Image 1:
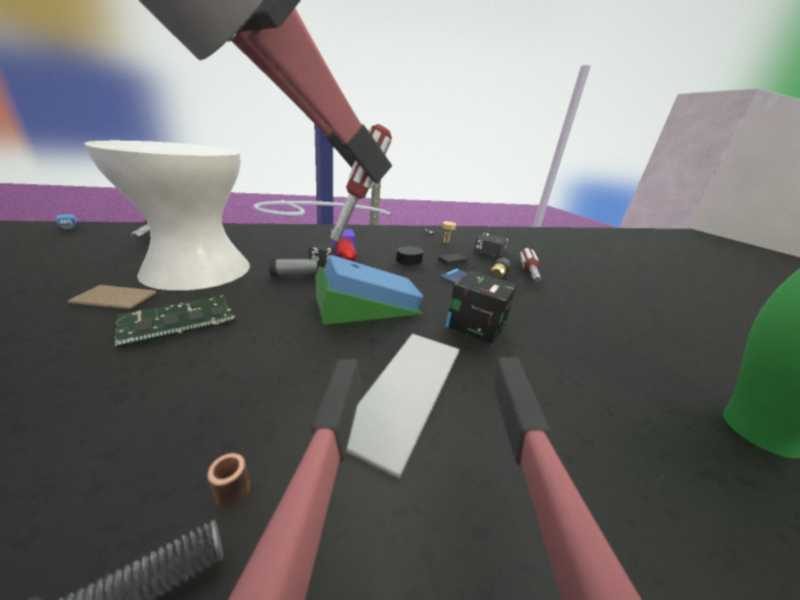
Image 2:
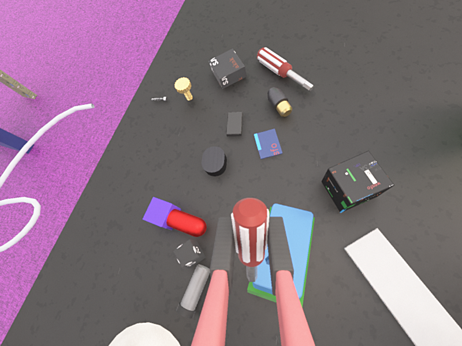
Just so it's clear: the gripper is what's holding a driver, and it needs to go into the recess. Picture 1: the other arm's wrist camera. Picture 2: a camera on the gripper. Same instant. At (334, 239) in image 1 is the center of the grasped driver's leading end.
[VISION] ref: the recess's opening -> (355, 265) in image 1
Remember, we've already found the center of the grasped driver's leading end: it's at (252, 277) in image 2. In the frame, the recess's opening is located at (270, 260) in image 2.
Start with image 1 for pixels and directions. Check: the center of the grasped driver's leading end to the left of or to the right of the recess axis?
left
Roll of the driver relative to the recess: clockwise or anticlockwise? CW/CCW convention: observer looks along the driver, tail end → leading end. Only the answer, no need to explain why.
anticlockwise
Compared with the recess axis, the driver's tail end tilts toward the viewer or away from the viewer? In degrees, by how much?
2° away
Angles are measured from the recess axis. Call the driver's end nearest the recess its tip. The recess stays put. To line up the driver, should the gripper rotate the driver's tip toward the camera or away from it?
Rotate the tip 2° away from the camera.
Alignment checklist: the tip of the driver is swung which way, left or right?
left
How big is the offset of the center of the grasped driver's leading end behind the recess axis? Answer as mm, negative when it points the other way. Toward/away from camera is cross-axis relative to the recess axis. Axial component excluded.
2
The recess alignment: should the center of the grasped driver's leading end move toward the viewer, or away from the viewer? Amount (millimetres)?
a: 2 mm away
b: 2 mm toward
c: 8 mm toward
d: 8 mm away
b
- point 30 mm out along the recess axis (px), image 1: (369, 230)
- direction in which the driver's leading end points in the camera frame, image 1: [-0.45, 0.85, 0.28]
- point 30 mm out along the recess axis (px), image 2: (272, 245)
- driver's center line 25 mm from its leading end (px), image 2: (251, 263)
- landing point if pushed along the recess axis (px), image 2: (252, 282)
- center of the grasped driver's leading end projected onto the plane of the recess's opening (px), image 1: (329, 254)
